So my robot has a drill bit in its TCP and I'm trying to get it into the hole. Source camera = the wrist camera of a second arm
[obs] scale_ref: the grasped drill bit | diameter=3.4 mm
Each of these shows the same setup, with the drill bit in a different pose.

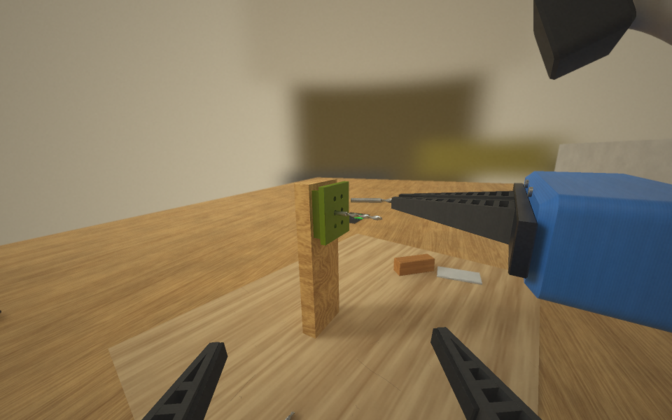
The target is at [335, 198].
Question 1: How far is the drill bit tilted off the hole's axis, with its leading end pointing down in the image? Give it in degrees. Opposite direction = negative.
5
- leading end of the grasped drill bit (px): [350, 200]
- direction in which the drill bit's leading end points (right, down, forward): [-0.98, -0.02, 0.21]

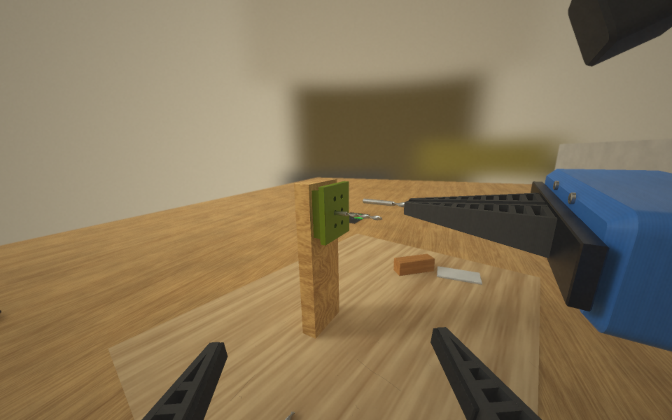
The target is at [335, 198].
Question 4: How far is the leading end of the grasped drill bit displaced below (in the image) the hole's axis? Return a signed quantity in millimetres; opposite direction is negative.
-0.6
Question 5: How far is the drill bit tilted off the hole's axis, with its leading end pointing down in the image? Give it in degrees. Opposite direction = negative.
0
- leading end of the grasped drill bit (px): [363, 200]
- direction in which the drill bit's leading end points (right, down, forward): [-0.85, -0.11, 0.52]

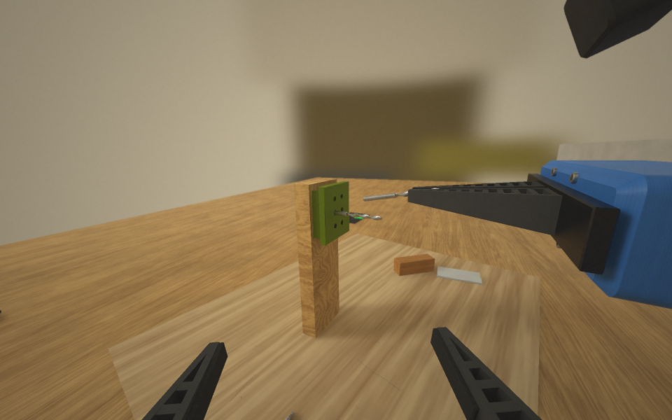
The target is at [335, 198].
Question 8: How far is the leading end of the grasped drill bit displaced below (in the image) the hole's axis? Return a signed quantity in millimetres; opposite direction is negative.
-1.8
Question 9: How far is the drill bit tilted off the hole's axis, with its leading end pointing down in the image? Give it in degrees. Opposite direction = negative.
12
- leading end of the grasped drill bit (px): [363, 199]
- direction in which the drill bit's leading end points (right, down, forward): [-0.92, 0.10, 0.38]

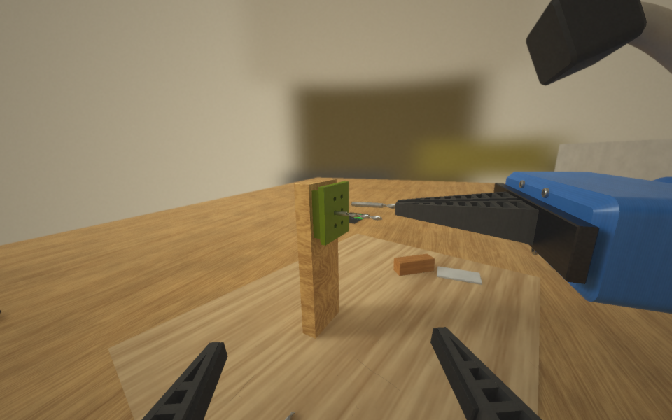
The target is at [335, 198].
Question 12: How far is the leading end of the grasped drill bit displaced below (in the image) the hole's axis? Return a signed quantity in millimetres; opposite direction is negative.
2.4
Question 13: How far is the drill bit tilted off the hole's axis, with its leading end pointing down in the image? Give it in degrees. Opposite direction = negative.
2
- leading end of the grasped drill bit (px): [352, 203]
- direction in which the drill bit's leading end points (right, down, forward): [-0.94, -0.06, 0.35]

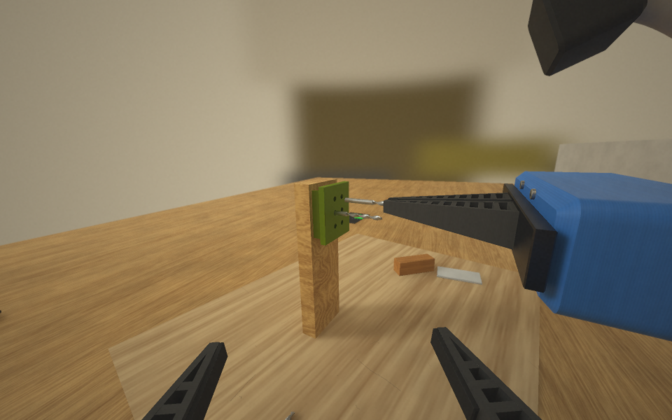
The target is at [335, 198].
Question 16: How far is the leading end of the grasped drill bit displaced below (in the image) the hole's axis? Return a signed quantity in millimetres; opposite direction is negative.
0.0
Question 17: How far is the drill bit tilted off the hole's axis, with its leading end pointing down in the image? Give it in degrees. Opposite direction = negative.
0
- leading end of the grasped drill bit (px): [345, 199]
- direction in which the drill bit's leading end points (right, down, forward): [-0.87, -0.11, 0.49]

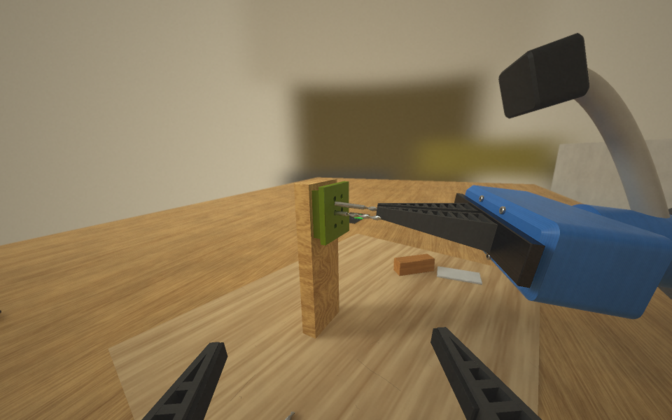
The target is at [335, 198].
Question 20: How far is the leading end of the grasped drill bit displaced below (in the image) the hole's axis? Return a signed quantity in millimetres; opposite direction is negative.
3.4
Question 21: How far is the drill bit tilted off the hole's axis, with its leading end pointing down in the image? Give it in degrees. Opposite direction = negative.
-2
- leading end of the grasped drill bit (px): [334, 203]
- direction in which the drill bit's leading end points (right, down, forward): [-0.98, -0.14, 0.16]

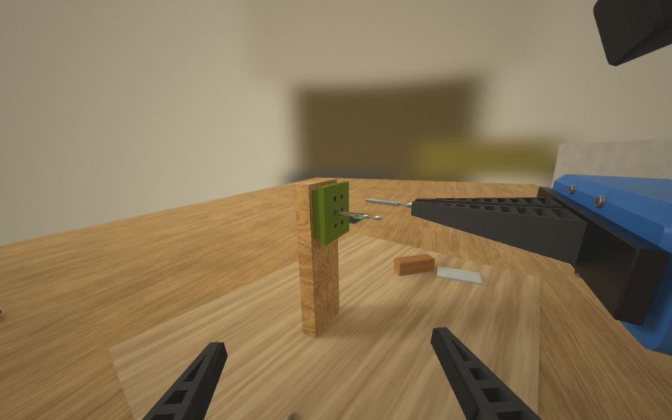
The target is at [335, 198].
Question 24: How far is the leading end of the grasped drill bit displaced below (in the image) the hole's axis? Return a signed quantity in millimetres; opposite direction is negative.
-1.6
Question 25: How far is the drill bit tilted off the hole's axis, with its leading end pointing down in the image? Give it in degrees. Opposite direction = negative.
-2
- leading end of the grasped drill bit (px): [366, 199]
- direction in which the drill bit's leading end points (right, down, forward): [-0.87, -0.14, 0.47]

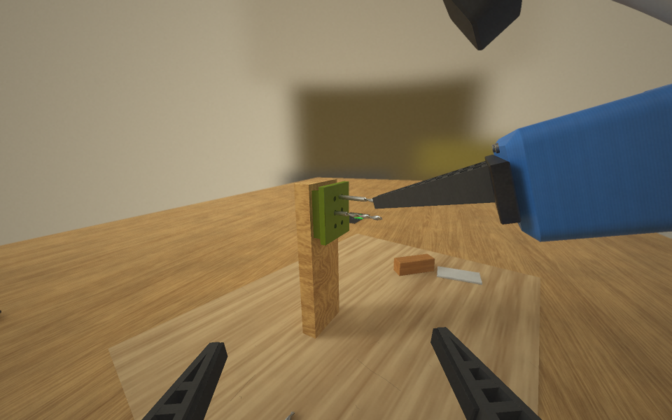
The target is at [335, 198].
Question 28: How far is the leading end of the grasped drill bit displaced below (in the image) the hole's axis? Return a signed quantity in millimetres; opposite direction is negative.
-1.9
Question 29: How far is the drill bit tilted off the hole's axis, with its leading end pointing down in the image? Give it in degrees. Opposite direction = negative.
-1
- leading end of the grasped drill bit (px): [339, 196]
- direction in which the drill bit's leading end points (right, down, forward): [-0.85, -0.12, 0.52]
